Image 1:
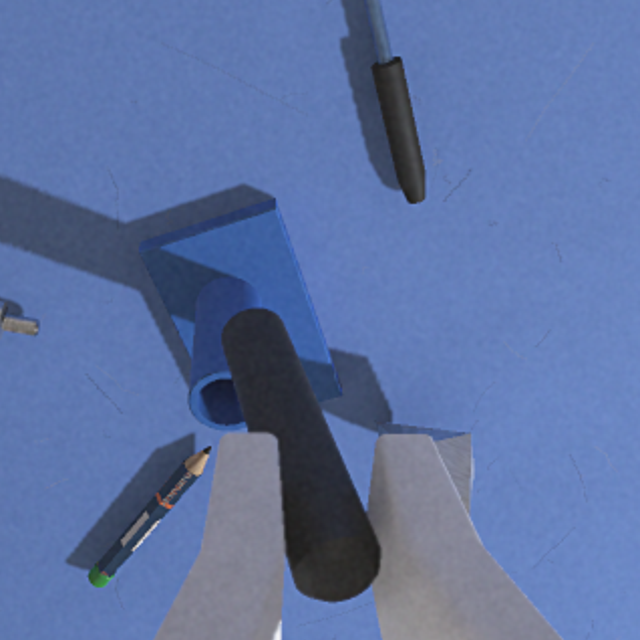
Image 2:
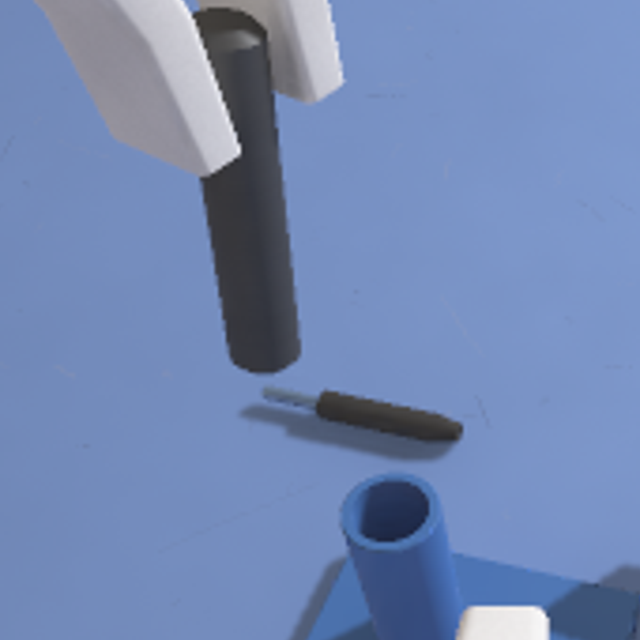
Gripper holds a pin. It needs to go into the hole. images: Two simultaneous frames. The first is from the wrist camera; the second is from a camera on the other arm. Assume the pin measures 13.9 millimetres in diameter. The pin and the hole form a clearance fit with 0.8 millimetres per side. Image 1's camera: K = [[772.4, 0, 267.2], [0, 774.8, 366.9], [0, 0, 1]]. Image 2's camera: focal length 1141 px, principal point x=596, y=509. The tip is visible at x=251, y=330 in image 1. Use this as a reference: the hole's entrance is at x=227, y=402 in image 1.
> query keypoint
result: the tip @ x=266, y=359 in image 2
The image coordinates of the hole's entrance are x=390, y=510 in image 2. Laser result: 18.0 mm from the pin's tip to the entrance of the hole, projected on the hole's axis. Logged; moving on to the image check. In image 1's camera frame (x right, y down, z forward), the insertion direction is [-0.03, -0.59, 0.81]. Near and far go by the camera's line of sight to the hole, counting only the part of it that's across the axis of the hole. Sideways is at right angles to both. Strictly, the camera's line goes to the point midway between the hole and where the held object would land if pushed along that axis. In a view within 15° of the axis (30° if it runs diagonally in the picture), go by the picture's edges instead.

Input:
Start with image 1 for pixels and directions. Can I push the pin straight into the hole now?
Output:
Not yet. Swing the pin's back end 11° left, pivoting on its tip. Move the pin 6 mm left and 34 mm farther from the camera. Then push it straight in.

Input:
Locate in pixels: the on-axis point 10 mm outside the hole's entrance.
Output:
x=226, y=427

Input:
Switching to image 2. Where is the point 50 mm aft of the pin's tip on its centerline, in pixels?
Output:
x=233, y=119

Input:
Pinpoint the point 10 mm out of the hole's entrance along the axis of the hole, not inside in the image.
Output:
x=381, y=479

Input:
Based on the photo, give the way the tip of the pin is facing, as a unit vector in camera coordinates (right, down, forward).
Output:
[-0.09, 0.71, 0.69]

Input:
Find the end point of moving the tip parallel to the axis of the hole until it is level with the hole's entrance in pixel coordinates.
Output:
x=287, y=419

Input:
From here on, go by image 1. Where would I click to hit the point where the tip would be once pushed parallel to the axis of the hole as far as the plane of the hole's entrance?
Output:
x=250, y=287

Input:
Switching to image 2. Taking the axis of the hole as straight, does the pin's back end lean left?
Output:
no

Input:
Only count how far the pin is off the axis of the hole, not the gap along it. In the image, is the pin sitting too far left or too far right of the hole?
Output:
Left

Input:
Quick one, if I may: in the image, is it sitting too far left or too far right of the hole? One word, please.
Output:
left

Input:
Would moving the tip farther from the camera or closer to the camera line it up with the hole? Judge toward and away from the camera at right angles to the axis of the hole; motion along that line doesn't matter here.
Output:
closer

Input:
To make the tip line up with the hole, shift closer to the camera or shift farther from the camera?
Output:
closer
